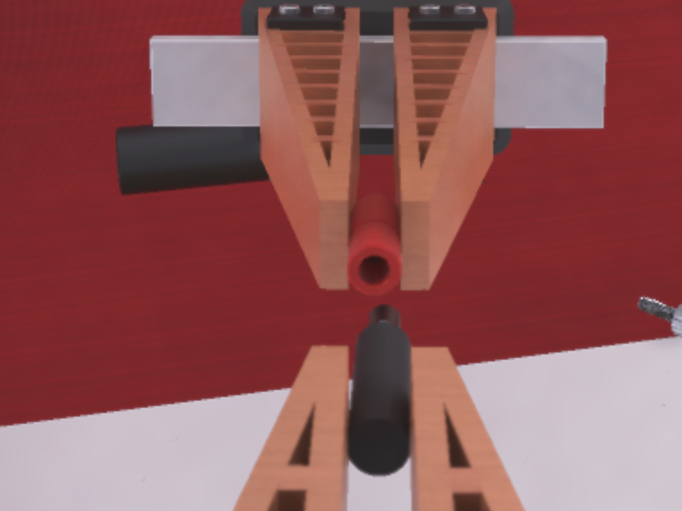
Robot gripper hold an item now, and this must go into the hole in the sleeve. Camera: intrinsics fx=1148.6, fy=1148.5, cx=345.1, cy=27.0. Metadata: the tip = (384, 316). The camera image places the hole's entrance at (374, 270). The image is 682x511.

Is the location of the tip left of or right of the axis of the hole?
right
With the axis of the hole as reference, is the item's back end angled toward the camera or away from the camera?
away
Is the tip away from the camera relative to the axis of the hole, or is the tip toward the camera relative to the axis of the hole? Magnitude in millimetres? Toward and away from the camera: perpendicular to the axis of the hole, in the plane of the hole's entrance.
3 mm away
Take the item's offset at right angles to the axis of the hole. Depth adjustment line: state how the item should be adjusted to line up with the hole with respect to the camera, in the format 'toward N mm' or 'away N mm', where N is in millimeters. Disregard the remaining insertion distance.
toward 3 mm
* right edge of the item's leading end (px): (398, 317)
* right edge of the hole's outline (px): (390, 270)
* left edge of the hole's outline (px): (358, 270)
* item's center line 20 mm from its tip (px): (380, 392)
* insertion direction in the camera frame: [0.03, -0.19, 0.98]
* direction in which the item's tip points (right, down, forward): [0.06, -0.22, 0.97]
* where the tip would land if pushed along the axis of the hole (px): (384, 288)
